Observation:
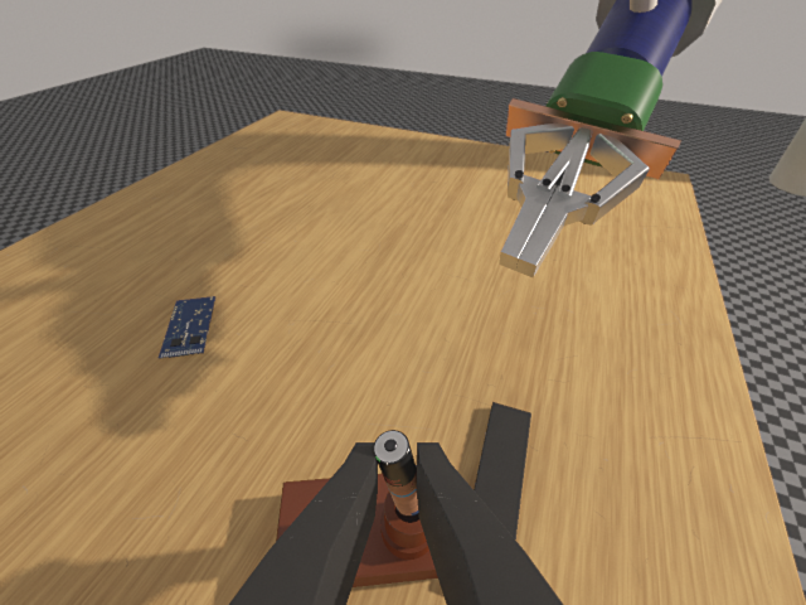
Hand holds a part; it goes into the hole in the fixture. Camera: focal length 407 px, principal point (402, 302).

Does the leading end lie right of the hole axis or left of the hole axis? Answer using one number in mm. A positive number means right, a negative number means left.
-0.1
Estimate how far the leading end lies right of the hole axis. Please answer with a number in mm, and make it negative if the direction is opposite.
-0.1
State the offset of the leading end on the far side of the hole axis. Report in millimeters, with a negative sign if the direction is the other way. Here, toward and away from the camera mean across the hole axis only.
1.7
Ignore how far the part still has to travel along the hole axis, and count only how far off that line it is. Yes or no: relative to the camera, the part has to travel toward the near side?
Yes
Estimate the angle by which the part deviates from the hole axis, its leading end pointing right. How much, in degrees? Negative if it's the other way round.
10
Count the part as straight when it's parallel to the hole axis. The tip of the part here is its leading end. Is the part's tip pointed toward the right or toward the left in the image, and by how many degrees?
Toward the right, 10°
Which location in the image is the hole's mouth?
(409, 506)
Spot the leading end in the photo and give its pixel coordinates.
(410, 499)
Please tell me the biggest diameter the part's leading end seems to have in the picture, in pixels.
32 px
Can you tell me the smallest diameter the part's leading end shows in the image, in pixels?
30 px
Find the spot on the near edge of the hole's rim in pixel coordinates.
(409, 522)
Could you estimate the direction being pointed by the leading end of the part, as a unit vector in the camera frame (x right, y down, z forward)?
[0.16, 0.73, 0.66]
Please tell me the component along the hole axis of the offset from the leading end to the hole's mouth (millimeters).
2.8 mm
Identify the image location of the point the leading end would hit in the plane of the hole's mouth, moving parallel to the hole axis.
(409, 502)
